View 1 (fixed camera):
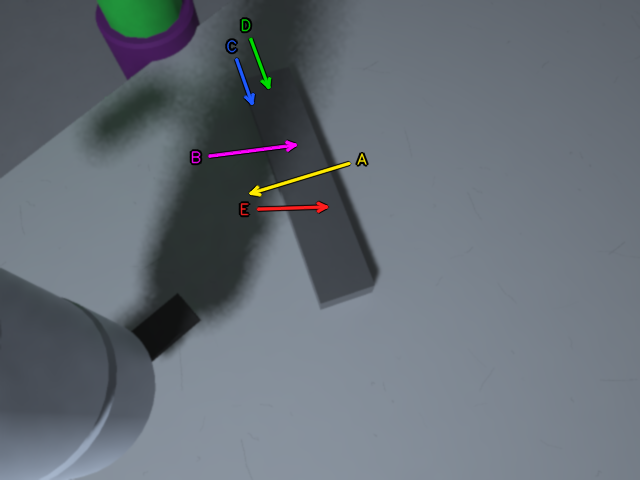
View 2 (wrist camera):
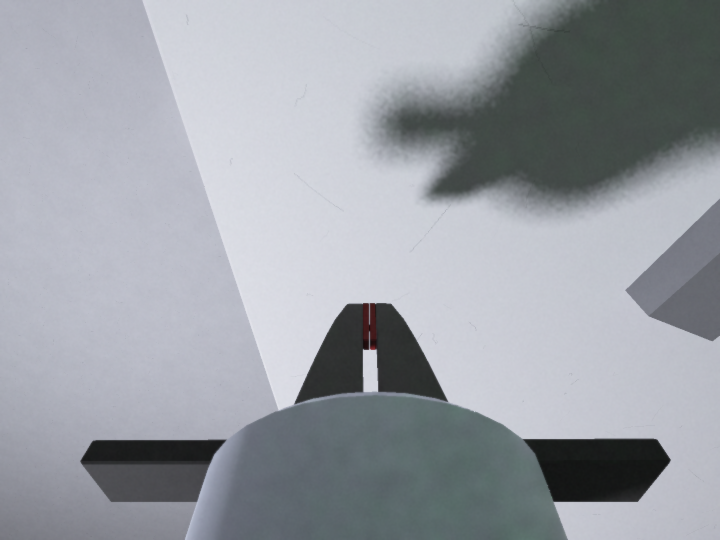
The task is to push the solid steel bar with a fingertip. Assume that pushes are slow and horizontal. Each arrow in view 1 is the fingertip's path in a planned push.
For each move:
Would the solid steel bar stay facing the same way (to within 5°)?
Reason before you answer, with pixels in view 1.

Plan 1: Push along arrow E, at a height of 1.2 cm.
Center of mass: (303, 180)
Path: (258, 209) to (326, 206)
Looking along the push, its line passes 2.5 cm right of the center of mass.
Pushing on the right turns it counterclockwise.
Answer: No
